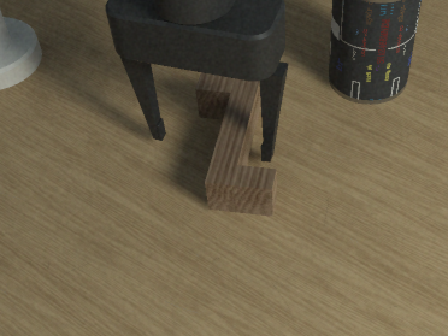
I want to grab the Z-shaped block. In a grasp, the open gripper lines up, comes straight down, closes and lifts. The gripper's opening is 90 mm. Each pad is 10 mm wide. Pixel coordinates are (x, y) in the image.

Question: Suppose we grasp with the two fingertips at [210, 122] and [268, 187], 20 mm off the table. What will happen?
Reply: A finger hits the Z-shaped block on the way in.
